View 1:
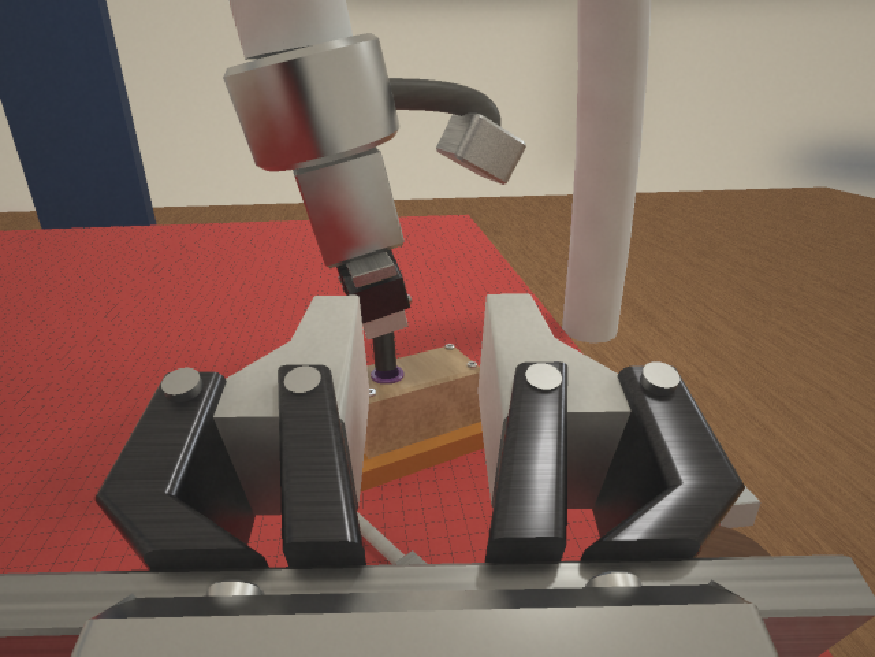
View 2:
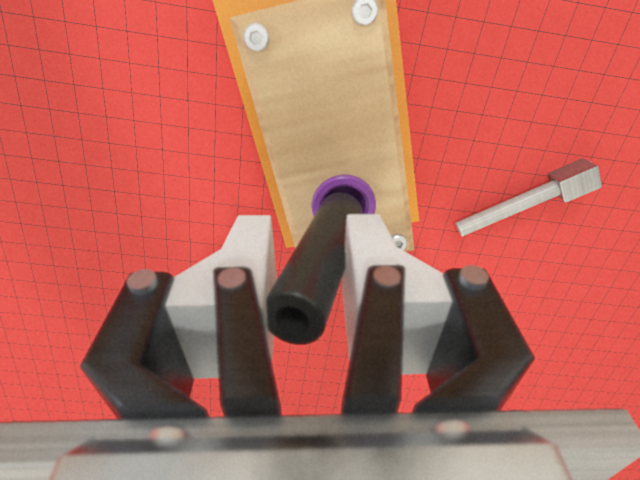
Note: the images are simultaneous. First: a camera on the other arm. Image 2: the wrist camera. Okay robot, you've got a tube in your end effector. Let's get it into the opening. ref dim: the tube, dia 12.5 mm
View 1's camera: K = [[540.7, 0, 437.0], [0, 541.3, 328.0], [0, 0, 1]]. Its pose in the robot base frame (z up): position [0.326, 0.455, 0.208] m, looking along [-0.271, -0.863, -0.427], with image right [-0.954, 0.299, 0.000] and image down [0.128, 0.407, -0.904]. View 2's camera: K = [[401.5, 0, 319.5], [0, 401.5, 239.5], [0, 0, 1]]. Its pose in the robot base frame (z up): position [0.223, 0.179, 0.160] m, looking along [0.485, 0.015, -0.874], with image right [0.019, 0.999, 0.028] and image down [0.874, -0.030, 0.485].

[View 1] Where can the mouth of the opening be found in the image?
(387, 372)
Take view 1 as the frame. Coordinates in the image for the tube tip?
(386, 367)
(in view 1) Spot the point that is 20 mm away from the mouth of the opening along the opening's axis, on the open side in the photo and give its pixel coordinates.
(385, 341)
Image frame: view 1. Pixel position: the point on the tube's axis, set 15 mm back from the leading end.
(383, 342)
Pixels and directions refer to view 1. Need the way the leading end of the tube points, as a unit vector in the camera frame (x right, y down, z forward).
[0.07, 0.98, 0.19]
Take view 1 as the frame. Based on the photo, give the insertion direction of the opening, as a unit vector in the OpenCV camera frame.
[0.00, 0.90, 0.43]
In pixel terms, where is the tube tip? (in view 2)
(341, 212)
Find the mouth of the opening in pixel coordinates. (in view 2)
(344, 207)
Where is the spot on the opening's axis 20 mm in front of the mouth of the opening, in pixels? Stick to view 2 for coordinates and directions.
(350, 240)
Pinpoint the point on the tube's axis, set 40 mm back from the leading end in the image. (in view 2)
(304, 292)
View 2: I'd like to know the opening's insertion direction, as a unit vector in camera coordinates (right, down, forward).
[-0.03, -0.48, 0.87]
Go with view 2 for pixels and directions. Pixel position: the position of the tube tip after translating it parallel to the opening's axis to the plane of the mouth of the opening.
(340, 209)
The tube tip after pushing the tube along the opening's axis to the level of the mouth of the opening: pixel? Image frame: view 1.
(386, 371)
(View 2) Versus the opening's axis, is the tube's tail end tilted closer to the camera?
yes
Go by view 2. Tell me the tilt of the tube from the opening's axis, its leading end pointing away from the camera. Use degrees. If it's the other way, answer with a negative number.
3
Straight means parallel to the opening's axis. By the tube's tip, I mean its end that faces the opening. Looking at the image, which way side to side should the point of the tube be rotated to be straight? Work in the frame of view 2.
Left
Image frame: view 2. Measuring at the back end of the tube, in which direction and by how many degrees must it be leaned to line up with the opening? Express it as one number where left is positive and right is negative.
-15°
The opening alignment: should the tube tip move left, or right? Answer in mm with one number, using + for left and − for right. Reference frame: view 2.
-1.1
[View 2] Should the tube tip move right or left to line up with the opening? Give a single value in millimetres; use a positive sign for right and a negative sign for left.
1.1
